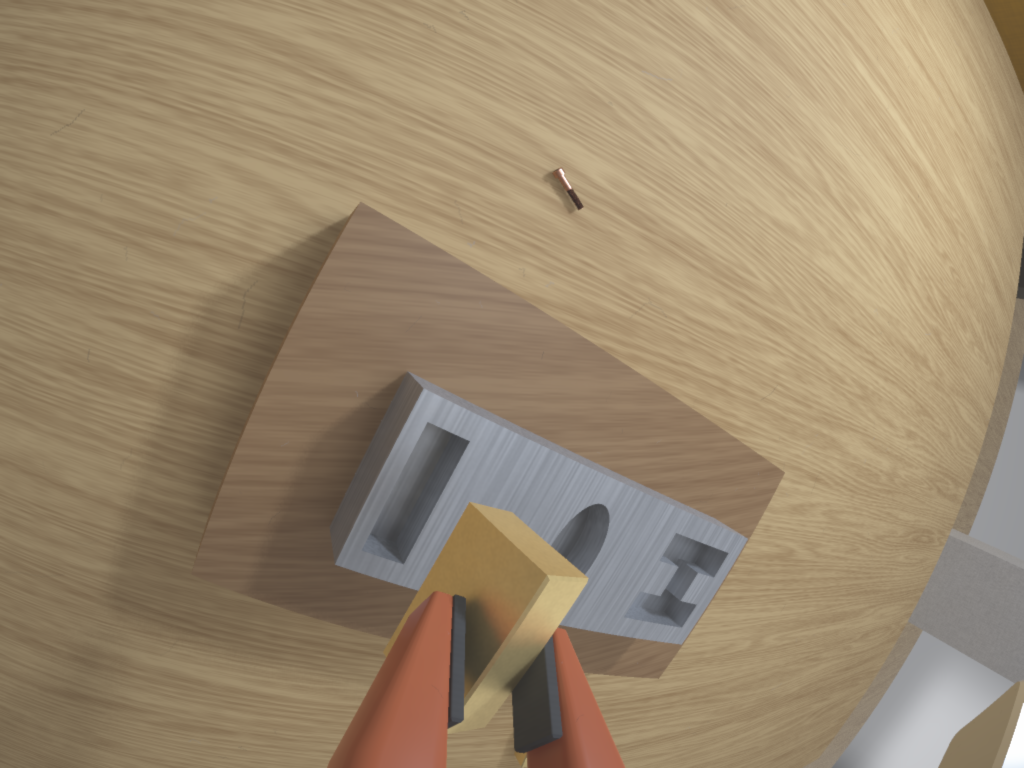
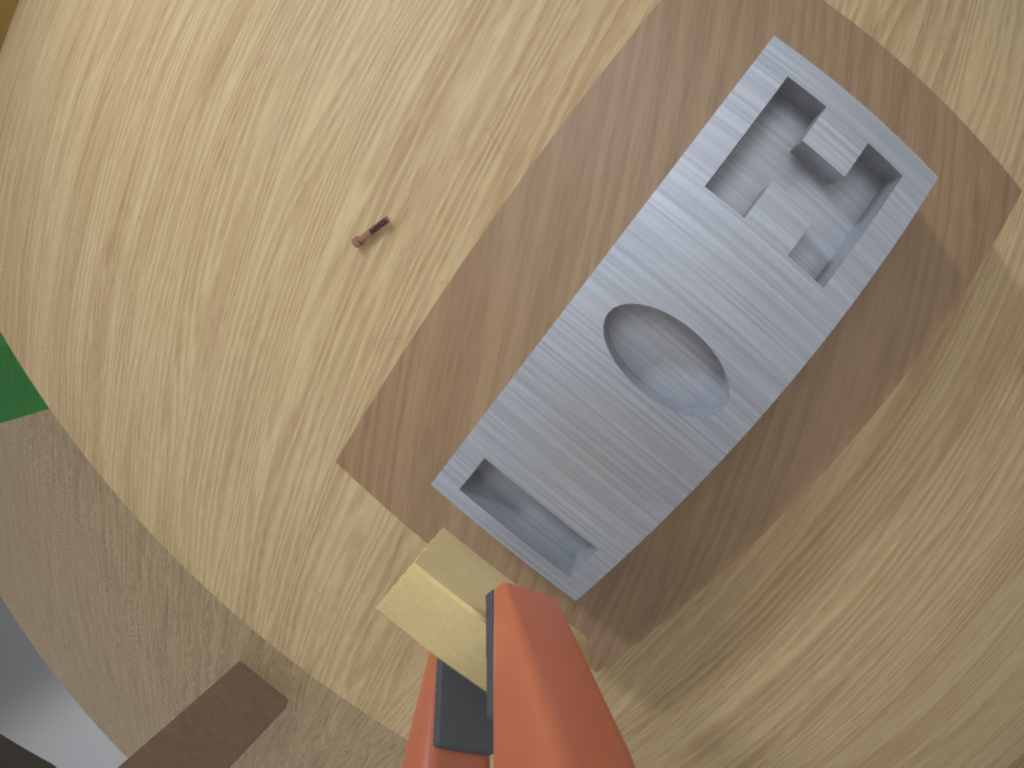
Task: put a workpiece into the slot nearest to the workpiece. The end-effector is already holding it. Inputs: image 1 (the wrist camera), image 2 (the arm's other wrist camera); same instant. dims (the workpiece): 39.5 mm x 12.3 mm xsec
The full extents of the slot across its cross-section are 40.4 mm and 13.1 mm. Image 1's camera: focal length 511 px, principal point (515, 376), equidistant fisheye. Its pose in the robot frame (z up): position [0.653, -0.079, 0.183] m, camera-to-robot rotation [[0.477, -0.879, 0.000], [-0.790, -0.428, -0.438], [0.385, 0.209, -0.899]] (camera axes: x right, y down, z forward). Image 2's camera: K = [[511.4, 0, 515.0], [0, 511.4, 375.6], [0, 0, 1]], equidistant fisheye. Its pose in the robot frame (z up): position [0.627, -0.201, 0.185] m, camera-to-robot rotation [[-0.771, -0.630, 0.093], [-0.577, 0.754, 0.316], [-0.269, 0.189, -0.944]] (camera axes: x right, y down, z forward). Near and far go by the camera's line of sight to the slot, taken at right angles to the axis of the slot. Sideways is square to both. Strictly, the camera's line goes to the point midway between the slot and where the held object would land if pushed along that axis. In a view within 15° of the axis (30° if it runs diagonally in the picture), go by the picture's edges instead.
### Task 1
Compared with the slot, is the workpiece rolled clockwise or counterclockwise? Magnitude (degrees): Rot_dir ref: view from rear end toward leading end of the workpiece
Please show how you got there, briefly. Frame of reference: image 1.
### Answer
Across its leading end, its midline runs from (405, 648) to (488, 508)
Matched to the slot, that would run from (405, 648) to (488, 508)
So it's rolled about 0°
=> 0°
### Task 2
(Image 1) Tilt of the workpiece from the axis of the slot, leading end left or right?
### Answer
Left
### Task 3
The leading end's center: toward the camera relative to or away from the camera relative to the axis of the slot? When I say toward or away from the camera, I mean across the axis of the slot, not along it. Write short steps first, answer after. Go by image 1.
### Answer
Image 1: leading end at (444, 583), slot at (414, 497)
Image 2: leading end at (498, 602), slot at (527, 520)
Let g be the gap along the axis, d the offset away from image 1's camera, and s the offset to the right in image 1
s ≈ -2.8 mm
In image 1 it looks 18.9 mm out along the axis: 0.47 g + 0.88 d + 0.02 s = 18.9
In image 2 it looks 19.2 mm out along the axis: 0.51 g - 0.53 d - 0.68 s = 19.2
Solving: g = 36.2 mm, d = 2.2 mm
=> Away
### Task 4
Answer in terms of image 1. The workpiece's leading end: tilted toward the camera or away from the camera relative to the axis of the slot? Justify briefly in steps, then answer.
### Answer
If it were straight, the workpiece would be seen about 38° from end-on
It's seen about 52° from end-on
Its rear end leans 52 - 38 = 14° away from the camera, so its leading end points toward the camera
=> Toward
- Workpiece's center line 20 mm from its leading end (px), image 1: (499, 648)
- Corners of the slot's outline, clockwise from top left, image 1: (427, 421), (470, 441), (403, 564), (361, 550)
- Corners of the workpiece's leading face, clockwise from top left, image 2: (444, 530), (582, 635), (549, 667), (414, 565)
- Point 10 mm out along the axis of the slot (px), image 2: (518, 536)
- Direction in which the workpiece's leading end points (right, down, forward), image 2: [0.07, 0.03, 1.00]
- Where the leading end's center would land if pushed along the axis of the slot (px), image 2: (537, 528)
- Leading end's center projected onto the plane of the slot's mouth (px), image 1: (408, 508)
